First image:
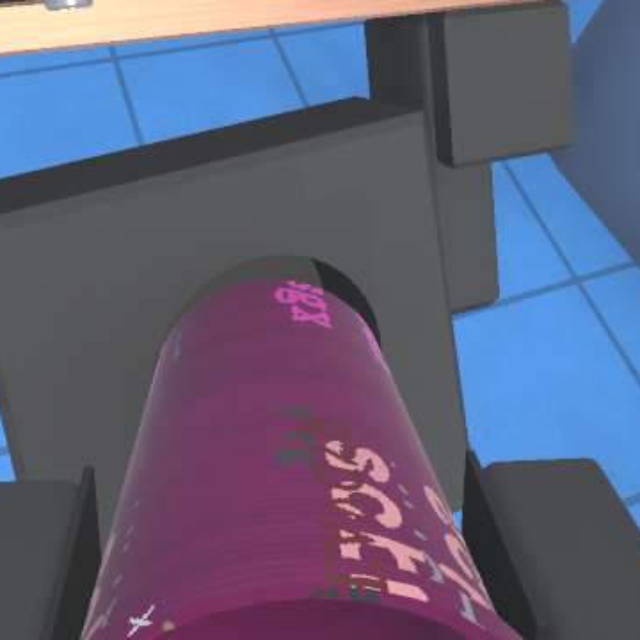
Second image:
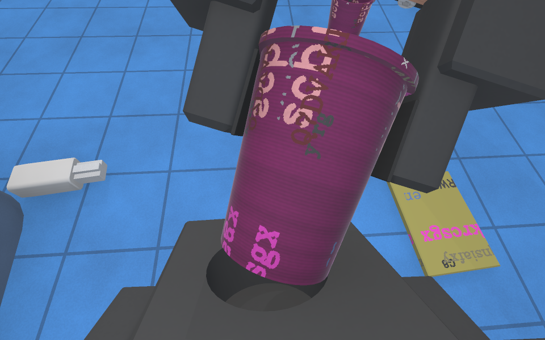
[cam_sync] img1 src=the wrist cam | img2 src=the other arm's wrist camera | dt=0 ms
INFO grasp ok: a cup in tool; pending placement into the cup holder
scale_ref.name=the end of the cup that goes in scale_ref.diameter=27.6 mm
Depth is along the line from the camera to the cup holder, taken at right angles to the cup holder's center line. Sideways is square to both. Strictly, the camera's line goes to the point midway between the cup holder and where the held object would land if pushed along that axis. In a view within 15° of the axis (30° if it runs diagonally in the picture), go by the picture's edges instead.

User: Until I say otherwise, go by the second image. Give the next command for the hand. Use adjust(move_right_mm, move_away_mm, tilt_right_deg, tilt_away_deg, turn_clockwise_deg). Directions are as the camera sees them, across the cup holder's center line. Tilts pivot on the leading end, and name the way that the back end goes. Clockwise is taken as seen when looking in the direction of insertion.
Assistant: adjust(-1.9, 1.5, -18, -8, 0)
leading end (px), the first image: x=270, y=382
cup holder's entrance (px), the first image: x=272, y=374
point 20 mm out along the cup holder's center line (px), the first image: x=339, y=455
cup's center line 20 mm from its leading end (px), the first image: x=279, y=507
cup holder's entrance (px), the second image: x=267, y=264
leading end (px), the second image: x=274, y=250
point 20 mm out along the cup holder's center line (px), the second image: x=265, y=192
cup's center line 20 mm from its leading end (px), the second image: x=298, y=175
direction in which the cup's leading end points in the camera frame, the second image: [-0.29, 0.95, 0.11]
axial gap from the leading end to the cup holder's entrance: 4.8 mm
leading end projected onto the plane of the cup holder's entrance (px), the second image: x=275, y=267
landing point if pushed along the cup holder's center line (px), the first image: x=257, y=366
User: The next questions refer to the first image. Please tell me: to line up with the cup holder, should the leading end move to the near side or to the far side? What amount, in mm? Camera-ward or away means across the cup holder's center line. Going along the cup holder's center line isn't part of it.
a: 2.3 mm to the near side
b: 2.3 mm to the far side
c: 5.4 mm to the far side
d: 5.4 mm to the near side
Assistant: b
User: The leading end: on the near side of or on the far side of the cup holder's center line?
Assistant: near side
